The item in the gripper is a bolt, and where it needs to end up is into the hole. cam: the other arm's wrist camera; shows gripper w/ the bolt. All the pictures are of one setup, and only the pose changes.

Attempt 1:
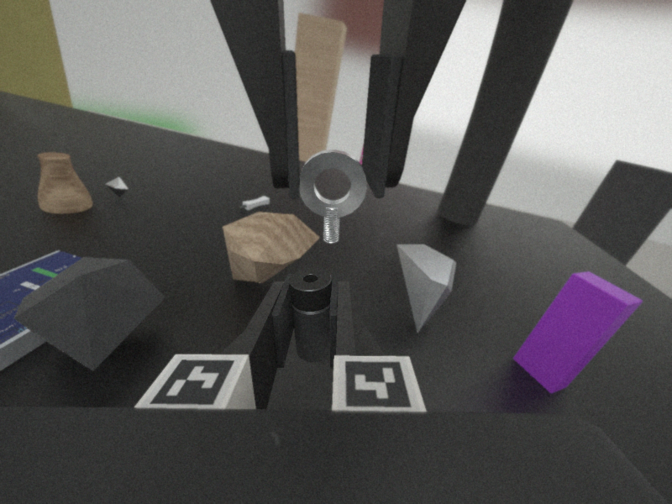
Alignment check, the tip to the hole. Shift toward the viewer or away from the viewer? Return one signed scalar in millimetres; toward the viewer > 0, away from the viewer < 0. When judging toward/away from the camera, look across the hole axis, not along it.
-5.0

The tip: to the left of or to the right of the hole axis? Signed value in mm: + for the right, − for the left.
7.7

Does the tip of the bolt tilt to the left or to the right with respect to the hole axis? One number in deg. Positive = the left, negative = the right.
2.3

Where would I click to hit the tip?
(331, 239)

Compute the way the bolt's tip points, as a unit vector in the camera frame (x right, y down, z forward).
[-0.03, 0.83, 0.56]

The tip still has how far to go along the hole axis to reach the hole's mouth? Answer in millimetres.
17.9 mm

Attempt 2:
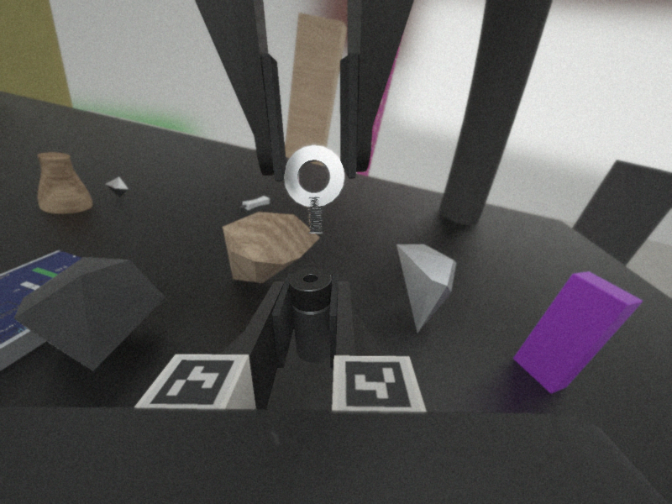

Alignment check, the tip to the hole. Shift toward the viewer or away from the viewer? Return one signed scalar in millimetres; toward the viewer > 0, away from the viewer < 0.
-2.0

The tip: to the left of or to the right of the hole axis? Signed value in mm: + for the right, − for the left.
2.7

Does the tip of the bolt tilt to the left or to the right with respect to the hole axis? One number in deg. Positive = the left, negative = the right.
2.0

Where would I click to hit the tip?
(315, 233)

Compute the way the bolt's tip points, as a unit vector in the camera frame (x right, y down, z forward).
[0.02, 1.00, 0.06]

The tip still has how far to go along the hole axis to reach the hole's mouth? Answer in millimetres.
18.8 mm

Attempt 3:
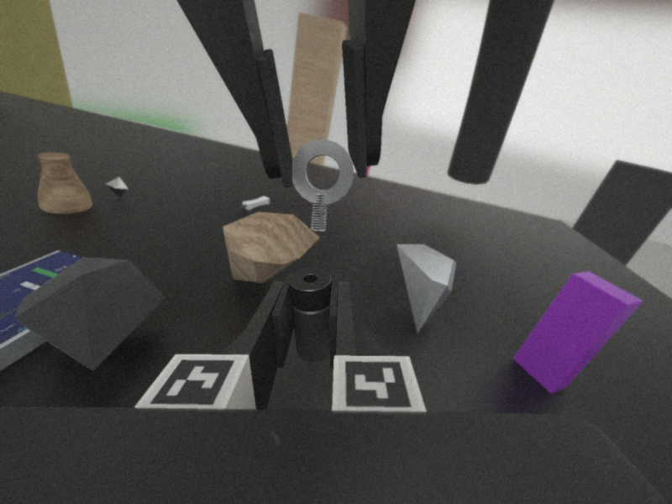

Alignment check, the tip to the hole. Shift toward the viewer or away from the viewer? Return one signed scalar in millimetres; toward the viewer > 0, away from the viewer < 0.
-1.5

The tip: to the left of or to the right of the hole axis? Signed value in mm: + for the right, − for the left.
3.6

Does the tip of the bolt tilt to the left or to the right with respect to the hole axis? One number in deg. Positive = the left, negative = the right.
7.3

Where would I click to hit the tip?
(318, 230)

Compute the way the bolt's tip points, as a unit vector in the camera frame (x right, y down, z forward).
[-0.09, 0.97, 0.24]

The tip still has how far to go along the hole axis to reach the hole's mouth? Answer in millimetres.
19.8 mm

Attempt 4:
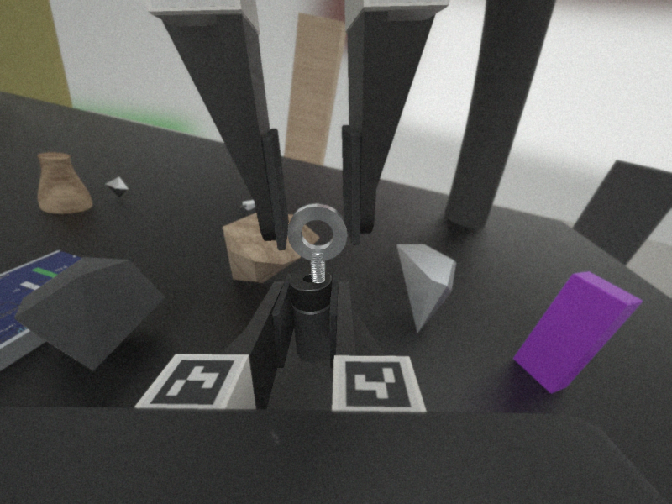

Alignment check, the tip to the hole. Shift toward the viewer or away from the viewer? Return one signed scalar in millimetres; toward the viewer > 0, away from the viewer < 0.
-2.5

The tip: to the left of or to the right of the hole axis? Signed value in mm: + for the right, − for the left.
2.8

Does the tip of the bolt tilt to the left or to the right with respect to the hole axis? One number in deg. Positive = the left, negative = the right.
1.5

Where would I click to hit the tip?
(318, 279)

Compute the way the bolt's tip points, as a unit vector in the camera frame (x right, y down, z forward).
[-0.01, 0.88, 0.48]

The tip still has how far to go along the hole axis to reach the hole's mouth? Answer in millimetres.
0.7 mm

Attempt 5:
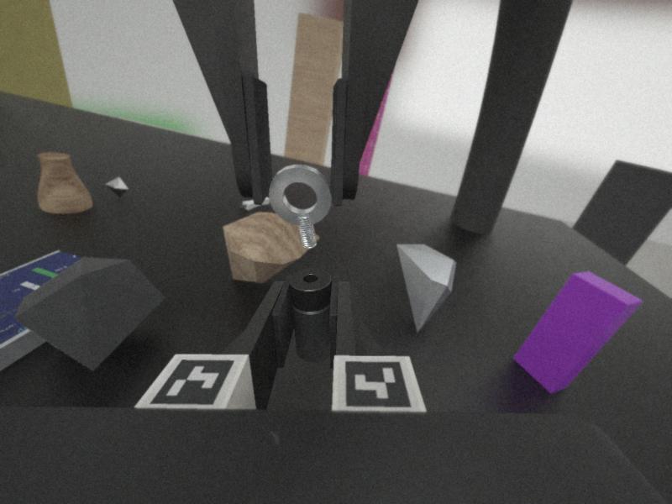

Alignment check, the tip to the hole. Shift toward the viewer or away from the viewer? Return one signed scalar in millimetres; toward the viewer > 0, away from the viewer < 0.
1.4

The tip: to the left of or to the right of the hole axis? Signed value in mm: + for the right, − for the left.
0.5

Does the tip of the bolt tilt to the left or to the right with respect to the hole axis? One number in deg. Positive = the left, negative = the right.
-5.9

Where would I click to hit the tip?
(309, 244)

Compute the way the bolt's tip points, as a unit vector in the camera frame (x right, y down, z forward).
[0.10, 0.80, 0.59]

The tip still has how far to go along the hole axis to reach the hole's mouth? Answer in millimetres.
13.0 mm

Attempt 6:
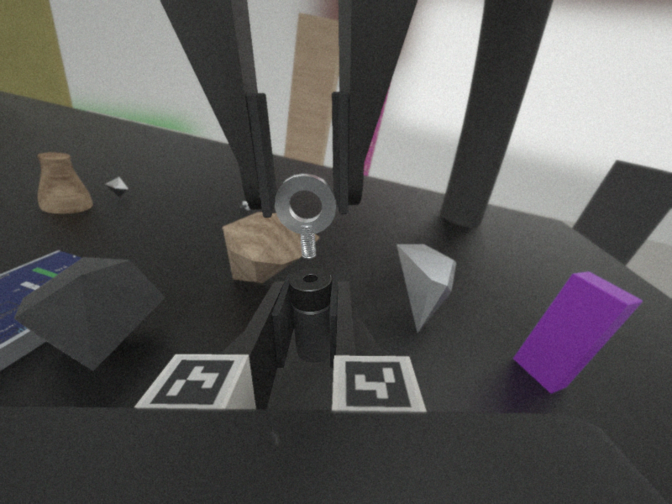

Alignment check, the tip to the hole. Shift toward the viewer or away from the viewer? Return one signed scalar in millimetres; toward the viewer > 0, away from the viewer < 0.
0.0

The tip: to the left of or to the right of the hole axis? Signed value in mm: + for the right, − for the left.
0.0

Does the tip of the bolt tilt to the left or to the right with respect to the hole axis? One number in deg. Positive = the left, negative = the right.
0.0

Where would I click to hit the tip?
(308, 255)

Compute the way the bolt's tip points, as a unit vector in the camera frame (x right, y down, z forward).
[0.01, 0.87, 0.49]

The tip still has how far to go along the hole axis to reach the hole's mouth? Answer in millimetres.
9.7 mm

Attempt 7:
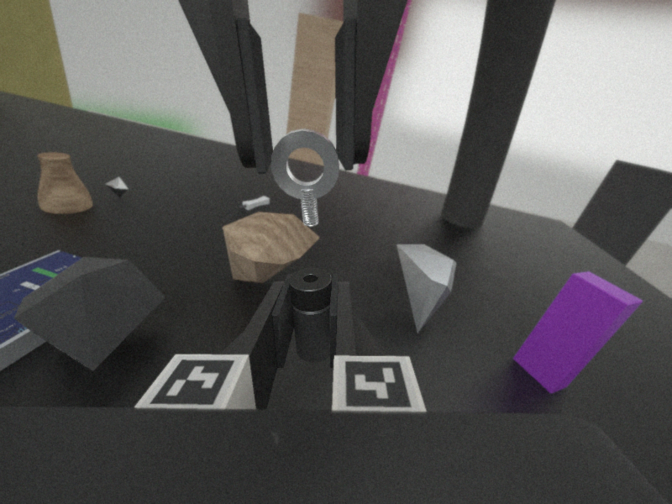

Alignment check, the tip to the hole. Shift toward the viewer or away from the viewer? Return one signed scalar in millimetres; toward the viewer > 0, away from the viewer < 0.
-2.8

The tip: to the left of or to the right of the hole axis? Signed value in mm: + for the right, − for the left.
1.3

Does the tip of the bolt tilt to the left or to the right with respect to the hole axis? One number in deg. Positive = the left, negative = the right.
-1.9

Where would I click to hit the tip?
(311, 223)

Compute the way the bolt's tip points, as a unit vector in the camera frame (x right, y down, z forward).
[0.04, 0.84, 0.54]

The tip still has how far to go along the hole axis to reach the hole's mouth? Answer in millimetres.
23.0 mm

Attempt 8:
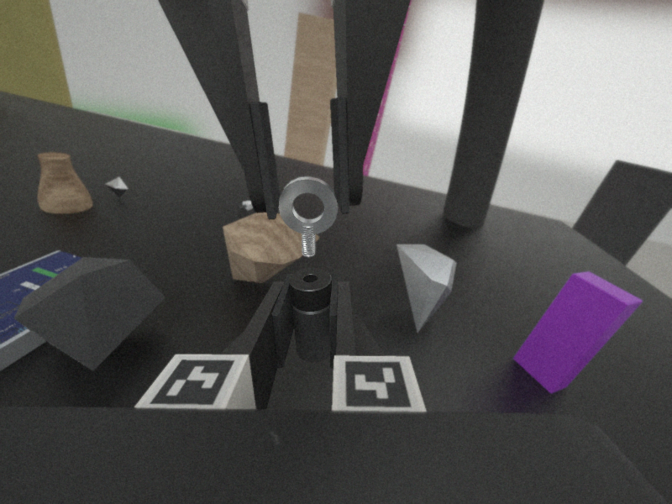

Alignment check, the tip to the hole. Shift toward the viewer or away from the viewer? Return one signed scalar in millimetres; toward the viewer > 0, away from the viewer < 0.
4.2

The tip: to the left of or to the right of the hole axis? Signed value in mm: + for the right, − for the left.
-0.1

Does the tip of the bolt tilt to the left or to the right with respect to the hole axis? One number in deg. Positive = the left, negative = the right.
3.1

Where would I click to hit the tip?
(308, 253)

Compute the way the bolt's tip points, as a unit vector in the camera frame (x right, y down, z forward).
[-0.05, 0.84, 0.53]

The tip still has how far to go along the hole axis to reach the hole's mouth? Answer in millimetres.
8.1 mm
